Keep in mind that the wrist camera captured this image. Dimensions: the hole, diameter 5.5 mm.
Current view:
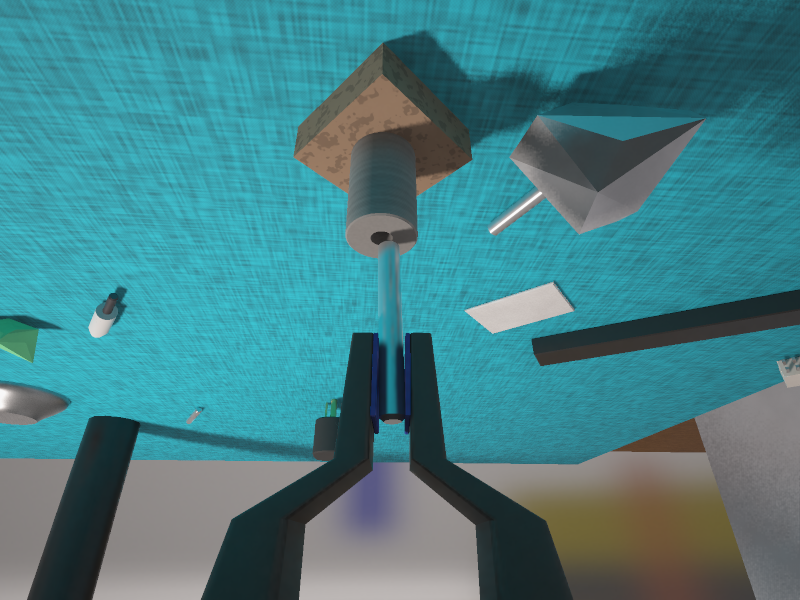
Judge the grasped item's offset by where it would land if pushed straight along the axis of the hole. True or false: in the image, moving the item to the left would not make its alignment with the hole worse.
True
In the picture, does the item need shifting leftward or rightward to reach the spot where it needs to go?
It needs shifting leftward.
